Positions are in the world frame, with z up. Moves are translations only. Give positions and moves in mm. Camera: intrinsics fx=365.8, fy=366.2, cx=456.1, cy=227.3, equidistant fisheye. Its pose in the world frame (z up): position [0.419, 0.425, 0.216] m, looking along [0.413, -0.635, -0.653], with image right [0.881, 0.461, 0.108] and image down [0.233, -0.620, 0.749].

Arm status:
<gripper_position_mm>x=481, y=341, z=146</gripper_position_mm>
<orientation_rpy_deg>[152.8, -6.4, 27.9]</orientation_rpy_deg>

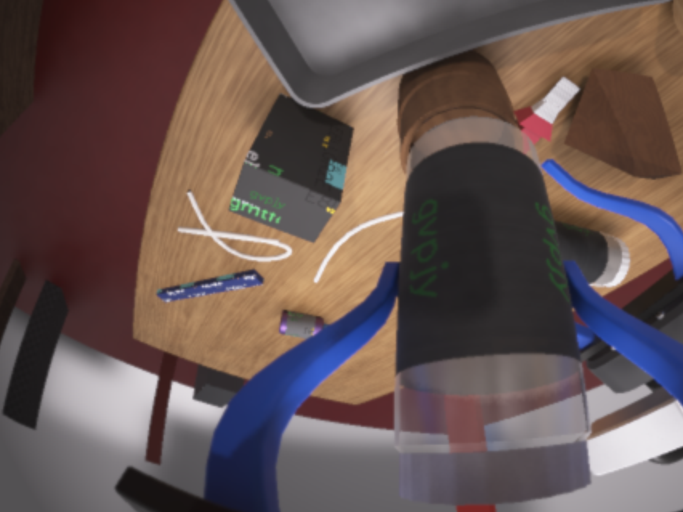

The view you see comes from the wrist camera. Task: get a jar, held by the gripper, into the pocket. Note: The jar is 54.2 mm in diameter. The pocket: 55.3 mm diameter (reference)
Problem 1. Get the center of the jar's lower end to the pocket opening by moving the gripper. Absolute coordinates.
x=490, y=324, z=115

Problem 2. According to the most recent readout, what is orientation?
[152.8, -6.4, 27.9]

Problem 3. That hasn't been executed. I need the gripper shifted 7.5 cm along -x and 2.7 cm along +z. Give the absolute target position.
x=406, y=341, z=173
